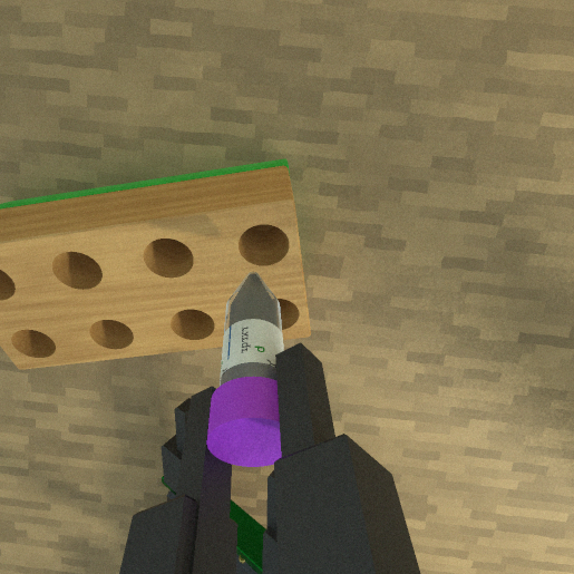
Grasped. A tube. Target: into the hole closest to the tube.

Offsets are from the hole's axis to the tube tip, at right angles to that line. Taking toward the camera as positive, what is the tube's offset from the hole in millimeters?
-4 mm
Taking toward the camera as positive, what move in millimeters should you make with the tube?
4 mm
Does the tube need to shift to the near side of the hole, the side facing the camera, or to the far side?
near
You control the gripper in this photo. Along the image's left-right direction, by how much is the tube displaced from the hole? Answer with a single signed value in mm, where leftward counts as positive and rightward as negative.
+6 mm
